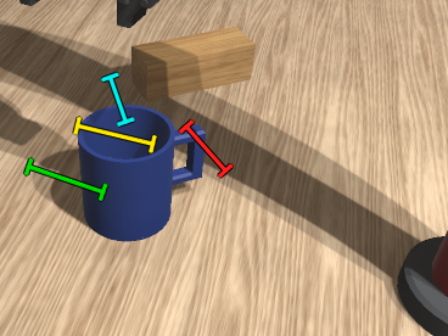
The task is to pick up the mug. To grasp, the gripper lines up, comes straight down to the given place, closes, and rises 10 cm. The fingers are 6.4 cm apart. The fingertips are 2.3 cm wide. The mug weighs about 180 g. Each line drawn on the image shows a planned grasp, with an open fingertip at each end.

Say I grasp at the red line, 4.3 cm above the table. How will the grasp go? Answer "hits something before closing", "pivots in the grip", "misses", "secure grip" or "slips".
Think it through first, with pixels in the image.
Open fingertips: (186, 126) and (225, 170)
Way in: clear.
The fingers overlap it by 2.4 cm from their tips.
Width at the pads: 1.1 cm
Once gripped, the pads press on it head-on.
Weight: about 180 g
Center of mass: (134, 176), 5.5 cm horizontally from the middle of where it's gripped
The pads can hold that.
Answer: secure grip
